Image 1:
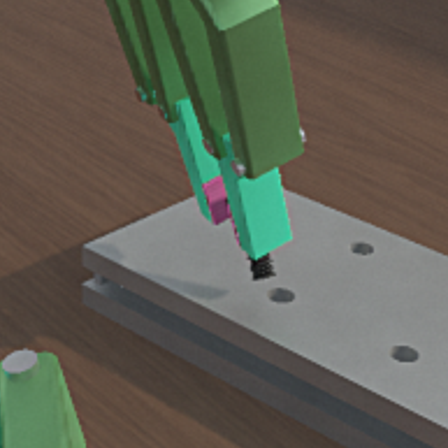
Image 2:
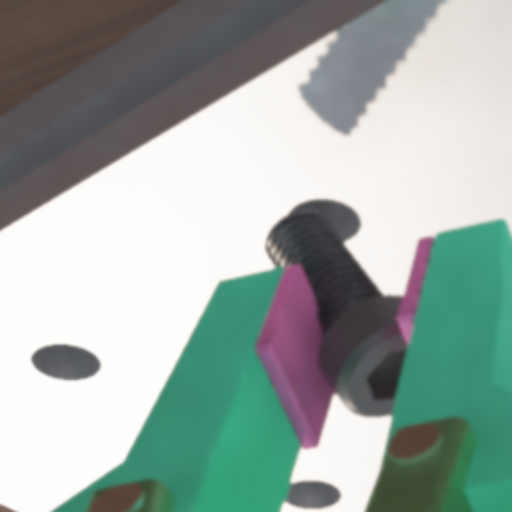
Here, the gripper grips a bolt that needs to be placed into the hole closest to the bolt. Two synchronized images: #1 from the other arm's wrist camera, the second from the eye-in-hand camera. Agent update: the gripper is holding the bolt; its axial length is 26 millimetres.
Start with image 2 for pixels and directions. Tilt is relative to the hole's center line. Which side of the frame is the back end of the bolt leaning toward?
Right

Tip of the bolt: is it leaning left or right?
Left.

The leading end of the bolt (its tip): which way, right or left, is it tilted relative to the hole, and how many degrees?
Left, 26°

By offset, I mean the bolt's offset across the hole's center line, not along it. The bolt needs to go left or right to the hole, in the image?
Right

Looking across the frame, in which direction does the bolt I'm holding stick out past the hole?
To the left.

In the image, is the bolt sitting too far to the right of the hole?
No

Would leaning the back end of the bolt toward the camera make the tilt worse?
Yes

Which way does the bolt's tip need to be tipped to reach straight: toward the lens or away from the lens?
Toward the lens, by 16°.

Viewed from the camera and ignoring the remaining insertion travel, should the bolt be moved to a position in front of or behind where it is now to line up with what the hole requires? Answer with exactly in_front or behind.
behind

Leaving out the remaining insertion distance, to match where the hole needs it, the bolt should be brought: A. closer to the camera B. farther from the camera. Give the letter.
B

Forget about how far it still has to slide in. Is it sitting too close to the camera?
Yes
